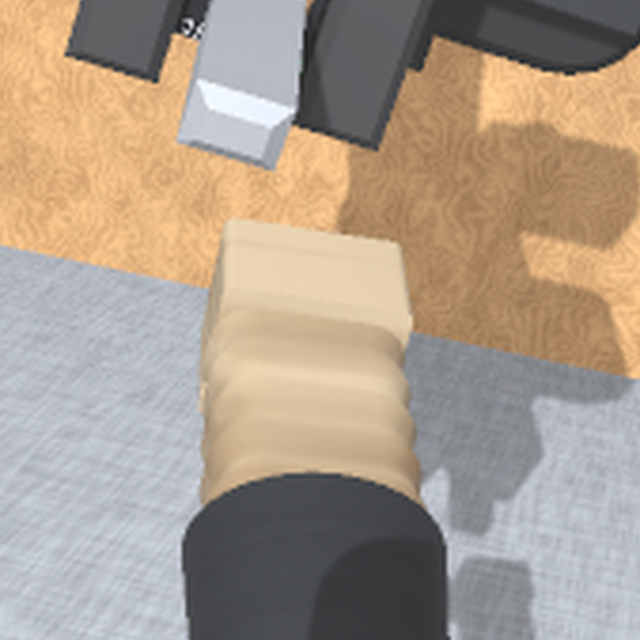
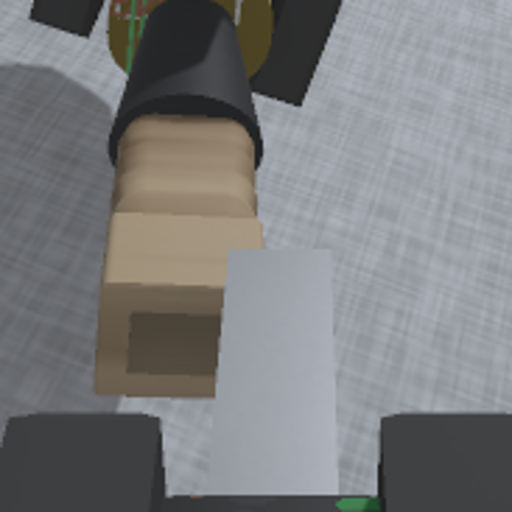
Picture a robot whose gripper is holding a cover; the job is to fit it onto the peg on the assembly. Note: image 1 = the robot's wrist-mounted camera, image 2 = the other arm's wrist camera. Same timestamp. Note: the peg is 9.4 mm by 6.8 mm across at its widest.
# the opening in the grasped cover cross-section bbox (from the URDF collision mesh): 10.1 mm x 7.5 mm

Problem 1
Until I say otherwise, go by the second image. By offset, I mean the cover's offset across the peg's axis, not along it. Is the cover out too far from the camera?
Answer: Yes
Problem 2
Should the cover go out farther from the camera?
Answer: No
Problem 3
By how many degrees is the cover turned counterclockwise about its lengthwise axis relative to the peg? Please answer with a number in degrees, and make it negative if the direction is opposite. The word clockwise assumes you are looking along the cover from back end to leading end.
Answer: 6
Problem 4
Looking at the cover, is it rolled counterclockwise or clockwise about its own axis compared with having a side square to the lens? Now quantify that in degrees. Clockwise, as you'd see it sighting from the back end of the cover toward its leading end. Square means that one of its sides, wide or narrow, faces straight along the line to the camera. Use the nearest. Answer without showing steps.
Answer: 3° counterclockwise
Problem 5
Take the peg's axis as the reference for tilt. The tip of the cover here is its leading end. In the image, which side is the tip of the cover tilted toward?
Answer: Right
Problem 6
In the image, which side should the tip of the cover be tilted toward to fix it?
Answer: Left
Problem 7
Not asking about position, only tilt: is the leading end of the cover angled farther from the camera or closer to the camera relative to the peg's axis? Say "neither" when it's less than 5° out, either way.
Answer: neither
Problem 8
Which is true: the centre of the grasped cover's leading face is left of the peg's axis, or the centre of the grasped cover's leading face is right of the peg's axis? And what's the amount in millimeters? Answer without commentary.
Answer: 9.0 mm left
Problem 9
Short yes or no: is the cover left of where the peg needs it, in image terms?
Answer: Yes
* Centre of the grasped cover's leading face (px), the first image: (300, 291)
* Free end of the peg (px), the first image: (234, 134)
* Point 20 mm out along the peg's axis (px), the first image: (216, 248)
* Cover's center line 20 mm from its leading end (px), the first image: (308, 428)
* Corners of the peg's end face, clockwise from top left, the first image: (207, 108), (272, 128), (261, 159), (197, 140)
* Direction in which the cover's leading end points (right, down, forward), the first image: [-0.10, -0.50, 0.86]
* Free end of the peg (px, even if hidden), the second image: (280, 266)
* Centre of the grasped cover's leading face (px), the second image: (179, 344)
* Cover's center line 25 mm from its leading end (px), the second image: (184, 194)
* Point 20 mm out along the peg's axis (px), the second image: (283, 144)
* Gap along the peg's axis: 3.1 mm
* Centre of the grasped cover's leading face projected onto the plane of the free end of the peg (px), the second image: (176, 368)
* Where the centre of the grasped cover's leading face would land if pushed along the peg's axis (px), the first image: (301, 273)
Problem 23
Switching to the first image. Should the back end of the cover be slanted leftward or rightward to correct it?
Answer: It should be slanted leftward.
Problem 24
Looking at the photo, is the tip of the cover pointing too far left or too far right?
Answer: It's pointing too far left.
